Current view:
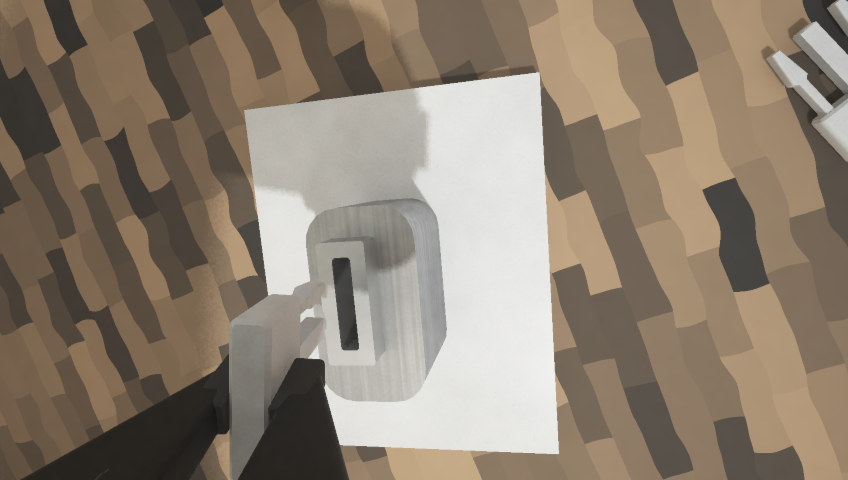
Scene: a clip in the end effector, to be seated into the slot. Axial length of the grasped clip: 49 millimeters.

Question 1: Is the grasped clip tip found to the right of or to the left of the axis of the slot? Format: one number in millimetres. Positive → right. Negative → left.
-3.1
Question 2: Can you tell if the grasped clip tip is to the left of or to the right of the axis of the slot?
left
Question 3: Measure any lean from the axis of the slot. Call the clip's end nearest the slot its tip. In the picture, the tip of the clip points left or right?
left
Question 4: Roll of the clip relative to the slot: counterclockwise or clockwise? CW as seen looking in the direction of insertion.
clockwise
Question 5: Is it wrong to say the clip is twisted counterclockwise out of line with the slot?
Yes
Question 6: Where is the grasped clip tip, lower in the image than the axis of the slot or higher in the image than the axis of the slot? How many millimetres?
lower, 2.3 mm
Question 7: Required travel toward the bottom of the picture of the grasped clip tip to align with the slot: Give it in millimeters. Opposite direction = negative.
-2.3
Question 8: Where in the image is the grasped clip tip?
(315, 326)
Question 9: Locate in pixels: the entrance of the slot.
(345, 304)
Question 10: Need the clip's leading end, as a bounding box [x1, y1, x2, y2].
[305, 281, 325, 371]
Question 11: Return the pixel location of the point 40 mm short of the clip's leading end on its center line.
(265, 385)
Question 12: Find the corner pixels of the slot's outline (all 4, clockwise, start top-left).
(331, 258), (349, 257), (359, 350), (341, 350)
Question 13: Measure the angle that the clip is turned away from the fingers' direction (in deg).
11 degrees
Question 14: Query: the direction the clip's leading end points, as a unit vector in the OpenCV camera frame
[0.02, -0.13, 0.99]
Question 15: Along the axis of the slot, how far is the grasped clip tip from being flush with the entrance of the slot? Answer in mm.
16.3 mm
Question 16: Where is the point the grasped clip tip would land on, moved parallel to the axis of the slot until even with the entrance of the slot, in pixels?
(336, 311)
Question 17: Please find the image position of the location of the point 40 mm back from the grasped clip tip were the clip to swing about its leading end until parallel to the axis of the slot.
(233, 386)
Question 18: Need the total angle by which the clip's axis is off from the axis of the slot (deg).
11 degrees
